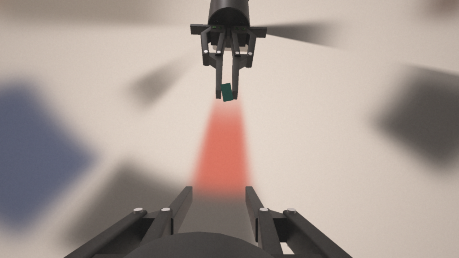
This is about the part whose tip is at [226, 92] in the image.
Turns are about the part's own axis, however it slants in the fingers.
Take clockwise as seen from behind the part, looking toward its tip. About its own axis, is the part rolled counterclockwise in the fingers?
No
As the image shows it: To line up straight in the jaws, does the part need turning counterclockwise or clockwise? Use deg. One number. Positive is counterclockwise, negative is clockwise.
-13
